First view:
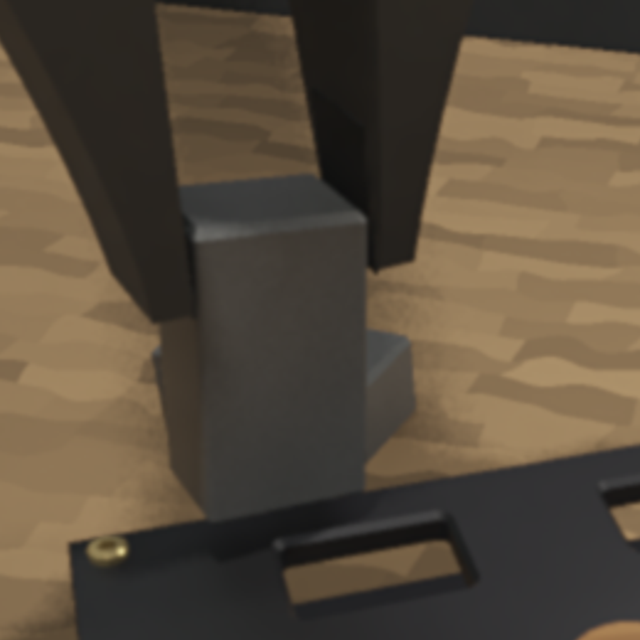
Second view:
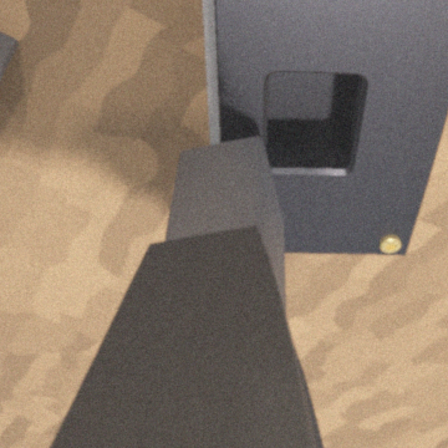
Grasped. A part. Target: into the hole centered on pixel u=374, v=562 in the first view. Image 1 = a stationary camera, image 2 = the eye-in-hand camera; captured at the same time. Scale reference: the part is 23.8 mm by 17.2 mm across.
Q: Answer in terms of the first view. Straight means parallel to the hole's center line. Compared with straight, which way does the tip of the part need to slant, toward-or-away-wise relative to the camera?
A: Away from the camera
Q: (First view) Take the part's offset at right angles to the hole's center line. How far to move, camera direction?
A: 15.0 mm toward the camera.
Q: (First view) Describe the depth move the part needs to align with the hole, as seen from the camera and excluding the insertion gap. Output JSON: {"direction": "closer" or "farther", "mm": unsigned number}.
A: {"direction": "closer", "mm": 15.0}
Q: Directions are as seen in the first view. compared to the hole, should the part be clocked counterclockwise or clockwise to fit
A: clockwise
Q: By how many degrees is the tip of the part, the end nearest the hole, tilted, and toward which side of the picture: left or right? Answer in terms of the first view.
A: 6° to the left
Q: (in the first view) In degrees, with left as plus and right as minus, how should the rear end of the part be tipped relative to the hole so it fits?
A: +6°
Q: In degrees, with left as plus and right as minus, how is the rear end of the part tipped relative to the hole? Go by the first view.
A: -6°
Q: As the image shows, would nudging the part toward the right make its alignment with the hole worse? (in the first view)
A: No
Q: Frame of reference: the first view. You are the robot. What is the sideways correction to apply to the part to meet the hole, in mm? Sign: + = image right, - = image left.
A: +13.5 mm
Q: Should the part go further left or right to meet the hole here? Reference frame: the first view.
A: right
